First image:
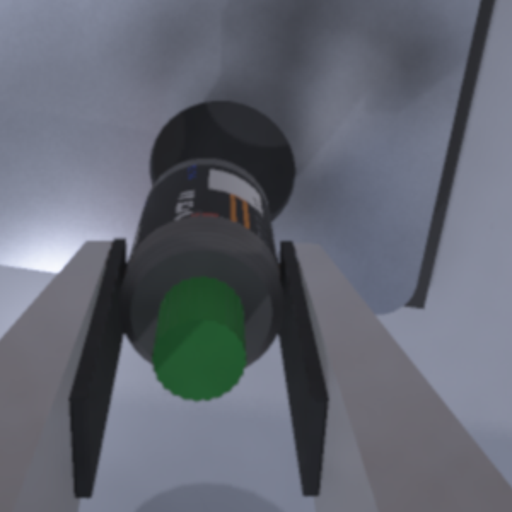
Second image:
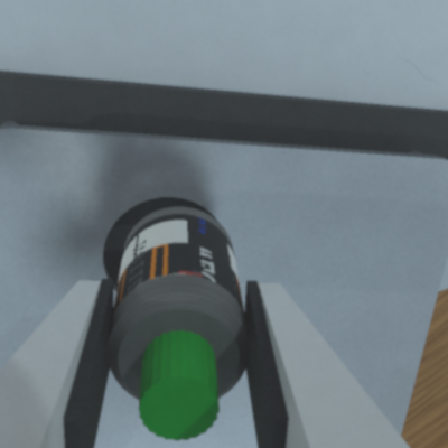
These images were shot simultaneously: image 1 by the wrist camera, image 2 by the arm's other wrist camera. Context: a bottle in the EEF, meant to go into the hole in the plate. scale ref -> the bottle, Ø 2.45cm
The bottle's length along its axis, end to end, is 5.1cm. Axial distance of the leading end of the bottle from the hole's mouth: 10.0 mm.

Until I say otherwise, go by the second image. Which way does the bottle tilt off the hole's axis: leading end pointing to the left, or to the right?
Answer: right
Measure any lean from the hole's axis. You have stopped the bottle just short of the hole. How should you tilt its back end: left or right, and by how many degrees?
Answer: Right, 6.6°
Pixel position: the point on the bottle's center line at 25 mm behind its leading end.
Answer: x=179, y=314
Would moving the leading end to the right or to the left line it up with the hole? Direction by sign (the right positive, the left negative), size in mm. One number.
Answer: -3
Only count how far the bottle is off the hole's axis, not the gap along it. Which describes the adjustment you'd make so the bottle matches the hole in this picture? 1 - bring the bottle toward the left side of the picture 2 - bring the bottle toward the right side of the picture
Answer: 1
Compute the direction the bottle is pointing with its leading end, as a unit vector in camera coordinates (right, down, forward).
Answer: [-0.07, -0.40, 0.91]
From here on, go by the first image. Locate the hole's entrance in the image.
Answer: x=222, y=171
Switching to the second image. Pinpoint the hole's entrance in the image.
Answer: x=166, y=256
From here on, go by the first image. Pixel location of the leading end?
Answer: x=206, y=214
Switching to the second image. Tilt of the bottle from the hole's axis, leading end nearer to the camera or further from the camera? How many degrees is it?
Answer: 1.6° nearer
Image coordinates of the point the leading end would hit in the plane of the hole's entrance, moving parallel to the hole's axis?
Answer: x=174, y=235
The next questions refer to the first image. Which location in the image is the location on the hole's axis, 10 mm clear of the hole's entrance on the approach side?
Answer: x=216, y=190
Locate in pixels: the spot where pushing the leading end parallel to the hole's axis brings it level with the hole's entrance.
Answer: x=212, y=194
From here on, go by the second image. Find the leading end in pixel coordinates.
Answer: x=178, y=252
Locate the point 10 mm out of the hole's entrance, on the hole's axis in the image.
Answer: x=170, y=274
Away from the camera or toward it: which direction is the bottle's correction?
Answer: Away from the camera.
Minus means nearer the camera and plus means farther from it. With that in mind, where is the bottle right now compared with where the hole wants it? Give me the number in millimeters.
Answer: -5 mm
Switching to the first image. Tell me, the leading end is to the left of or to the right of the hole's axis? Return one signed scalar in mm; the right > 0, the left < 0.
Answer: 0
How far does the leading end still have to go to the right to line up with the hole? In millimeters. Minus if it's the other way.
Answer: 0
